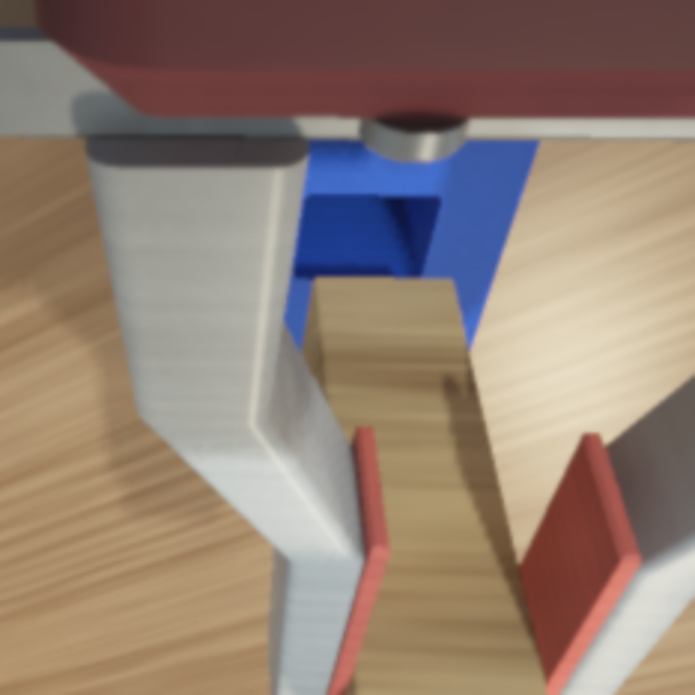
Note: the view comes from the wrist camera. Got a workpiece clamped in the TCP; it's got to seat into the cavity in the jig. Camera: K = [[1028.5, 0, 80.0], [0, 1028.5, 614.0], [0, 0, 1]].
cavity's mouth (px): (364, 239)
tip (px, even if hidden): (373, 314)
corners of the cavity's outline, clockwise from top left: (304, 194), (443, 195), (420, 281), (291, 279)
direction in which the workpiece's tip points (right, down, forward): [0.07, -0.80, 0.59]
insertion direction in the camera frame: [0.08, -0.80, 0.59]
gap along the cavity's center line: 17.8 mm
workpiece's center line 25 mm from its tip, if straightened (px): (392, 442)
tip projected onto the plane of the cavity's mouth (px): (362, 238)

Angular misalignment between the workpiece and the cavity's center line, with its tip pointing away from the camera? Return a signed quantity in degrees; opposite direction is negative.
-0.2

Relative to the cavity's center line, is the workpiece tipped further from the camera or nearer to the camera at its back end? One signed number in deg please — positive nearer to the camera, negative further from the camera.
-0.2

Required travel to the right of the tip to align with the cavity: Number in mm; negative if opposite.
0.3

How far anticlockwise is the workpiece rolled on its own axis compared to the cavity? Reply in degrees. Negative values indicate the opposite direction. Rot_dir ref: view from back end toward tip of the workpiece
0.0

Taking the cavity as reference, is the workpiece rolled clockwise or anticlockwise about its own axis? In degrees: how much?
0.0 deg
